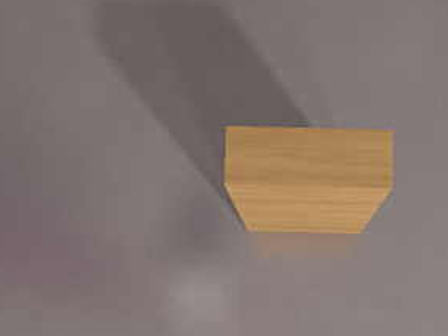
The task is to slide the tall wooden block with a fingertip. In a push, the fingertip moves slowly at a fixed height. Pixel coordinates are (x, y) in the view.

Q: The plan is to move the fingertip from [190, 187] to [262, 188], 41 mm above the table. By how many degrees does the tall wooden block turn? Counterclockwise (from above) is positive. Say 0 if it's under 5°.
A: 0
